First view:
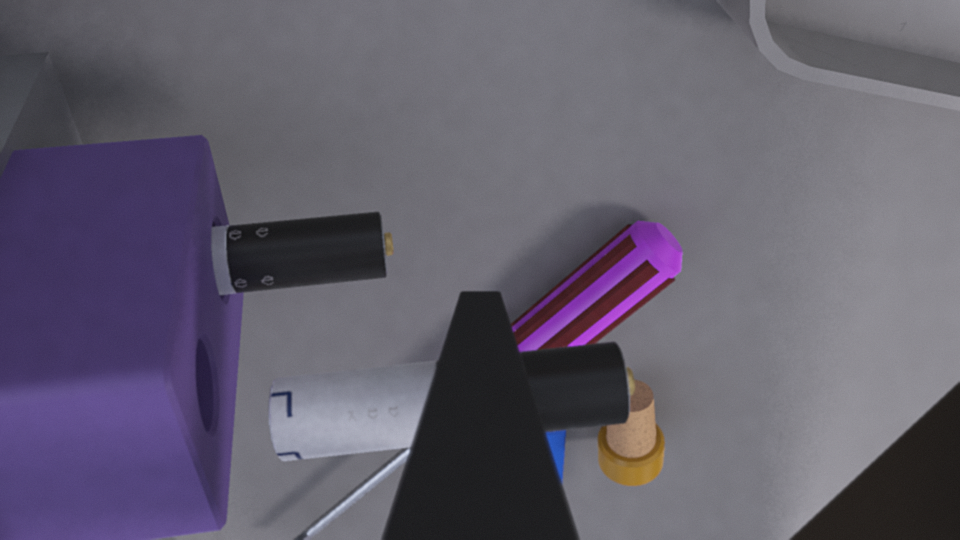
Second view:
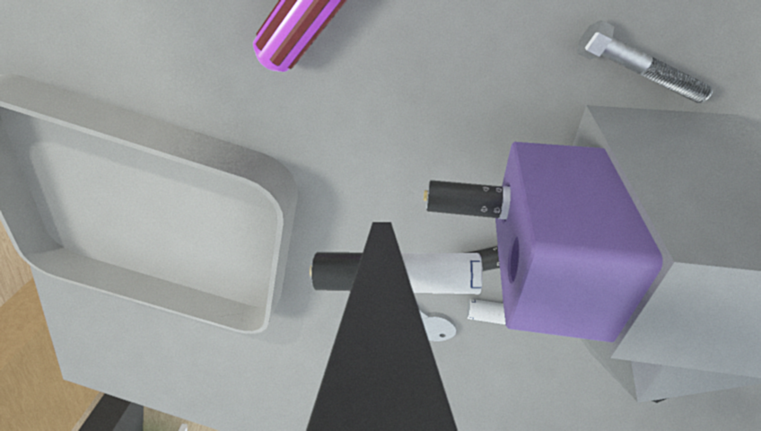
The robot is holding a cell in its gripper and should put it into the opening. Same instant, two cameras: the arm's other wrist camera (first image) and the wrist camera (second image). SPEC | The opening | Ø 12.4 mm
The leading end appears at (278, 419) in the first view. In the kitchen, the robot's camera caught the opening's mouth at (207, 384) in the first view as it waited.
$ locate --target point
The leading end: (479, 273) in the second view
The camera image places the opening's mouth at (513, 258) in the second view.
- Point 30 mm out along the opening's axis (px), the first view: (434, 358)
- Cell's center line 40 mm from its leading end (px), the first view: (590, 385)
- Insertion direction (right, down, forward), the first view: [-0.99, 0.10, -0.12]
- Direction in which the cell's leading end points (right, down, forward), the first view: [-0.99, 0.11, -0.02]
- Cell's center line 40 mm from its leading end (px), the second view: (330, 271)
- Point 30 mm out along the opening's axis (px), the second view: (403, 246)
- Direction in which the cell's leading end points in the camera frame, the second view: [0.99, 0.00, -0.11]
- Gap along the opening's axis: 9 mm
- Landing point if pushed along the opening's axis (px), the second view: (515, 277)
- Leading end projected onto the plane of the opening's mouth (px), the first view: (203, 428)
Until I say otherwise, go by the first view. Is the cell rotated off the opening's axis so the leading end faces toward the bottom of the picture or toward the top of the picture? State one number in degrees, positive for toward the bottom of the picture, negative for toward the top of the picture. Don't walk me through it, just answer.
-0.6
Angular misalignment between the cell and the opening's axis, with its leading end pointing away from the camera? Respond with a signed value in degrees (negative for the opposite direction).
5.7
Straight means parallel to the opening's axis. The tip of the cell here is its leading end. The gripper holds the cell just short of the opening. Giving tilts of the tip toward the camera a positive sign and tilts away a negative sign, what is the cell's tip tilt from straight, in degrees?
-5.7°
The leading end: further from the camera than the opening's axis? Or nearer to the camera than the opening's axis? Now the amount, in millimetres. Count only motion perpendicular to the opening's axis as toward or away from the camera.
Nearer, 5 mm
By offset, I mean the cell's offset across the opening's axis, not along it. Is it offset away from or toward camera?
Toward
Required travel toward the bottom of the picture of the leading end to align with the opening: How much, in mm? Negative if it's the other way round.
-5
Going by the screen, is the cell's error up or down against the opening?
The error is down on the screen.
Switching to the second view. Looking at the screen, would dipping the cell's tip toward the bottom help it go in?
Yes
